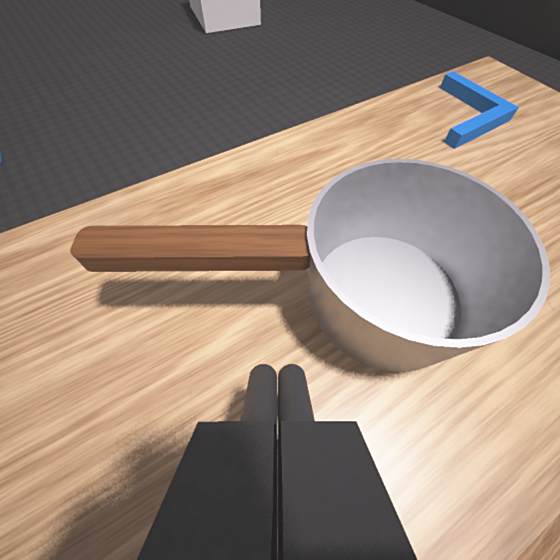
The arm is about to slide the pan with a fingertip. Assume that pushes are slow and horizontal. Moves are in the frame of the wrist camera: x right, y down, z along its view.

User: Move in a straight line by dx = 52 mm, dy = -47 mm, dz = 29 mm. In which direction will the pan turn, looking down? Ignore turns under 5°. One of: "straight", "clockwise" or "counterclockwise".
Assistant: straight
